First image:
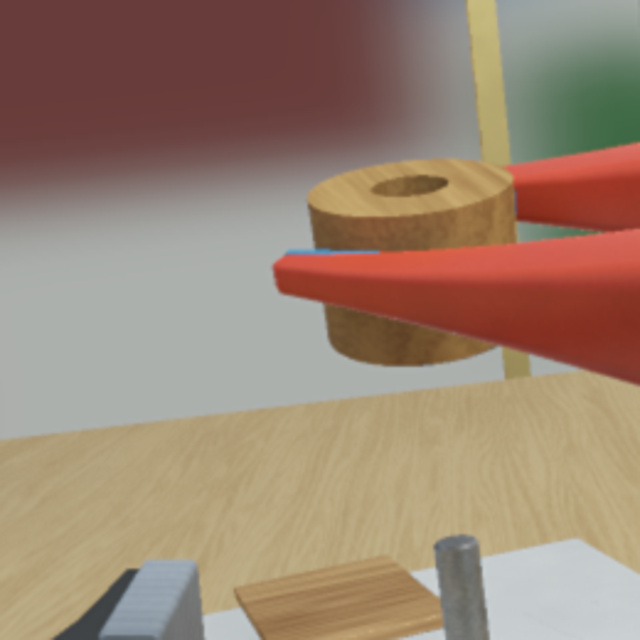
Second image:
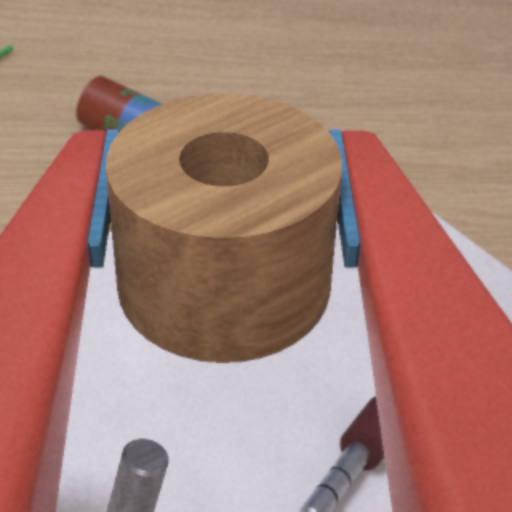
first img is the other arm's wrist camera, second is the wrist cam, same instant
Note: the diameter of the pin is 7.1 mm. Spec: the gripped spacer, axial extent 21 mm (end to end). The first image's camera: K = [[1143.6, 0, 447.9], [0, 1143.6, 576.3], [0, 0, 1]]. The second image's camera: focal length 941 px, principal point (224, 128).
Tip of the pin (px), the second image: (146, 454)
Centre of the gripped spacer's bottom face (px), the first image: (424, 328)
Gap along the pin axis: 32 mm
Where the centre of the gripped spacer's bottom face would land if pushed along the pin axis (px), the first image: (449, 532)
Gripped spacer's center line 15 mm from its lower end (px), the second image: (224, 195)
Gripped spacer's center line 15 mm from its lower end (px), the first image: (414, 228)
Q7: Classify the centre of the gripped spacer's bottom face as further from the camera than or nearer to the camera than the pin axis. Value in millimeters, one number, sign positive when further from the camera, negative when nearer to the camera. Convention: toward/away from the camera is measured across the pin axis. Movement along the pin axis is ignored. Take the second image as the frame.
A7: 3
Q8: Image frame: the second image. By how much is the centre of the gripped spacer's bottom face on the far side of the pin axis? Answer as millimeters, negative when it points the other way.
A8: 3
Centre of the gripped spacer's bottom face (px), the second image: (224, 281)
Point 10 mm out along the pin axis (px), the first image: (447, 477)
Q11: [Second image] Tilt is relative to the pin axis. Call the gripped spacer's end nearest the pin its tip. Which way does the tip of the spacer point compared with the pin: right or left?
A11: Right
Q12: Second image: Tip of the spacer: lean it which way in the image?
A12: Left
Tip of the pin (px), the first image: (455, 540)
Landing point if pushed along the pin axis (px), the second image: (174, 445)
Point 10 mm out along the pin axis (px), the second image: (160, 405)
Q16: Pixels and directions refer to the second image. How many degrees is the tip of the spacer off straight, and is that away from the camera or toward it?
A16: 9°, away from the camera
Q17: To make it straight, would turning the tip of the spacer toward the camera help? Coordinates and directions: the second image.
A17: Yes
